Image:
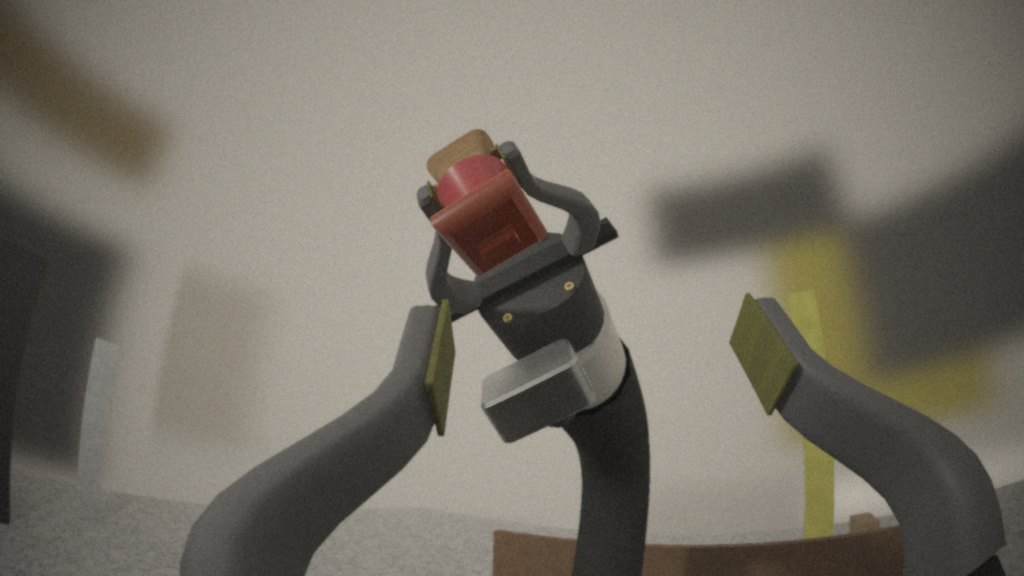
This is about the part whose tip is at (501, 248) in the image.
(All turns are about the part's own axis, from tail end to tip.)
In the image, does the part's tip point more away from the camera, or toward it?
toward

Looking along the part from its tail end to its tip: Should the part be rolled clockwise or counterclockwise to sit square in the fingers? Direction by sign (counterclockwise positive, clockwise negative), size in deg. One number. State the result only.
4

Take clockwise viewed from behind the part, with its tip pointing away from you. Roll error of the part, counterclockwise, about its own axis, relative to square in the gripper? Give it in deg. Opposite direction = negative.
-4
